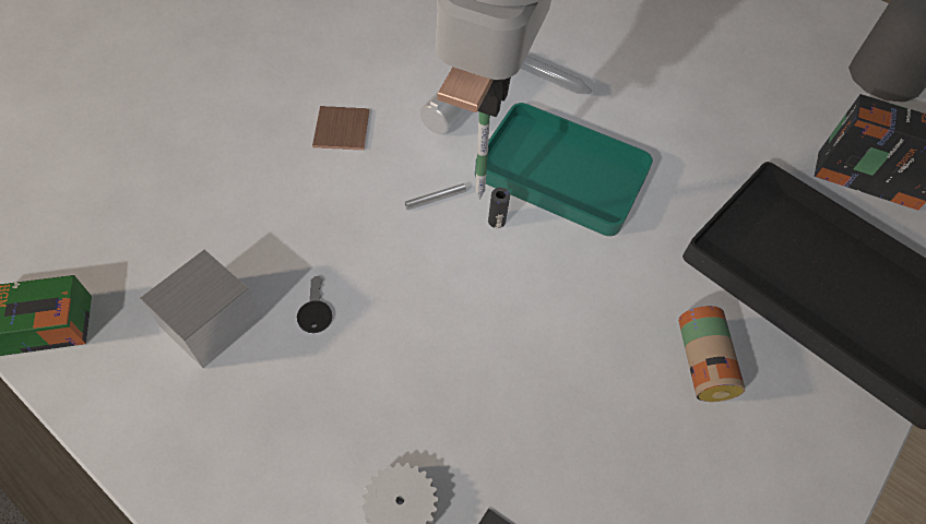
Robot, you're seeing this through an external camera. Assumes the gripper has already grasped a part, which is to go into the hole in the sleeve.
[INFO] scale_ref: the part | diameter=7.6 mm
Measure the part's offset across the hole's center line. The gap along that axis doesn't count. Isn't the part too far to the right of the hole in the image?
No
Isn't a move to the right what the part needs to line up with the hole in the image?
Yes
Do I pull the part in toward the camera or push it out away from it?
Push it out away from the camera, 8 mm.
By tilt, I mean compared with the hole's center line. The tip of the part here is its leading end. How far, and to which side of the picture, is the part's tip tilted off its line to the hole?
2° to the right
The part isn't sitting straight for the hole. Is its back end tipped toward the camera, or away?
Away
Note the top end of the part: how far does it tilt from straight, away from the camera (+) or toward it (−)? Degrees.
3°
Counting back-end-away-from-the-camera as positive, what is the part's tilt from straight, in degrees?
3 degrees
